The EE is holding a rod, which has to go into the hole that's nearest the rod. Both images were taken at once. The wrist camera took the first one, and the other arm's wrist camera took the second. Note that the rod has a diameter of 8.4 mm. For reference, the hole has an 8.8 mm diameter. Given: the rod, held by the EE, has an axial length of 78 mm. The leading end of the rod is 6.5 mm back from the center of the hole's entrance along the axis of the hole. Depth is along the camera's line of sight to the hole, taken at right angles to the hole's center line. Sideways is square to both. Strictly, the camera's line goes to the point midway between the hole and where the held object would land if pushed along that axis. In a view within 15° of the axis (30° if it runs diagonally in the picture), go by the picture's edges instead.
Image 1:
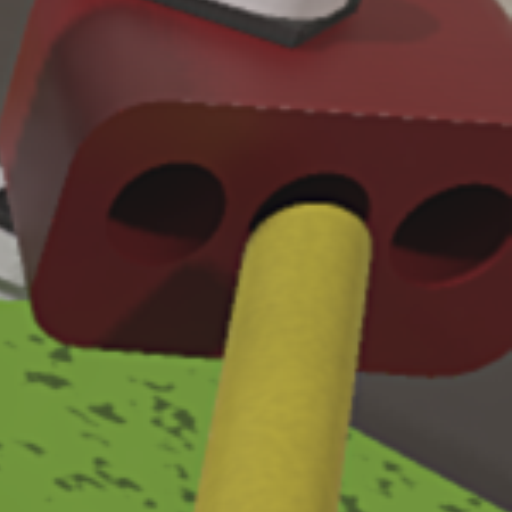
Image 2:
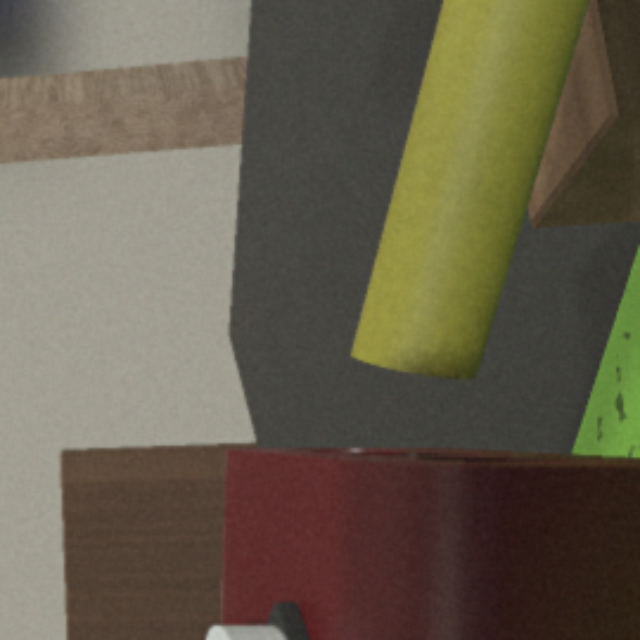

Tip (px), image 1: (306,254)
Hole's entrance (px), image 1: (308,225)
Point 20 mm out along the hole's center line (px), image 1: (371,367)
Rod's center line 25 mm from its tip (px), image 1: (271,470)
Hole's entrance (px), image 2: (411,454)
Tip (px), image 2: (412,365)
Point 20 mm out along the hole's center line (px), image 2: (420,179)
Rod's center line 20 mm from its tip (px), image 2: (495,70)
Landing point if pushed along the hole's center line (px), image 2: (409,455)
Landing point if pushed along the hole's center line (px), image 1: (288,212)
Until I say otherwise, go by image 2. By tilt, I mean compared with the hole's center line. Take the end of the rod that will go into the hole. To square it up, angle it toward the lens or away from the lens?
Toward the lens
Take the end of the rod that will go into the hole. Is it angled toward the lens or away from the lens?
Away from the lens
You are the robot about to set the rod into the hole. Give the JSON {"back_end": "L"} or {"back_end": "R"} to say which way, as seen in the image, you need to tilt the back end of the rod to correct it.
{"back_end": "L"}
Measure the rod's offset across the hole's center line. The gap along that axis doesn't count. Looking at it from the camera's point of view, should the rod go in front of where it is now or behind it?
behind
